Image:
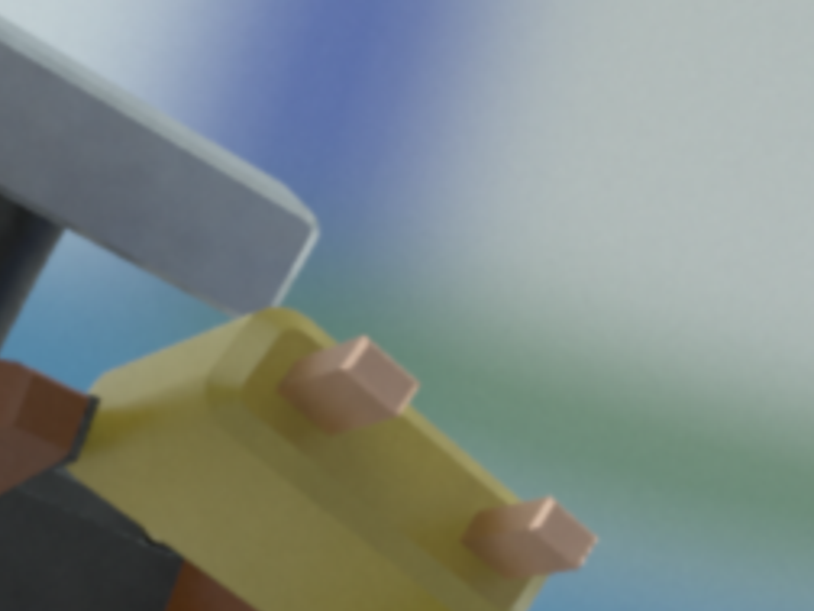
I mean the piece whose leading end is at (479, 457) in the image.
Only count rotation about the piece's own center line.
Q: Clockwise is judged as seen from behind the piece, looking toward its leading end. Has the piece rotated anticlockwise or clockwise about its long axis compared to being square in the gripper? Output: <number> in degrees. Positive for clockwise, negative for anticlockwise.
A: -14
